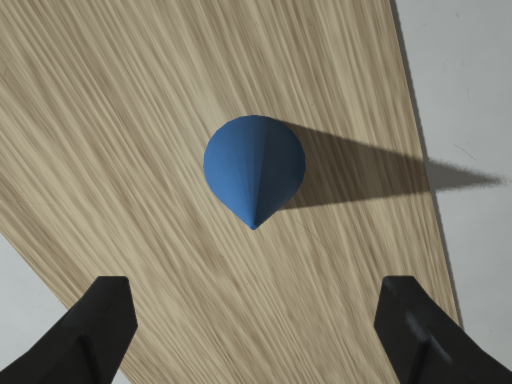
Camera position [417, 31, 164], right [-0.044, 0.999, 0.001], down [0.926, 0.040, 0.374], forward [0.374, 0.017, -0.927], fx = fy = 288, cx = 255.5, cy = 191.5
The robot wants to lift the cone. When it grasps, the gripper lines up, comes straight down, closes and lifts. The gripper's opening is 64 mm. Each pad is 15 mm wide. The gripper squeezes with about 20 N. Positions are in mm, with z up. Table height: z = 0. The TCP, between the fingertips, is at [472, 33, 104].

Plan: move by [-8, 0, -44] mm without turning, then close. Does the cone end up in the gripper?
Yes.
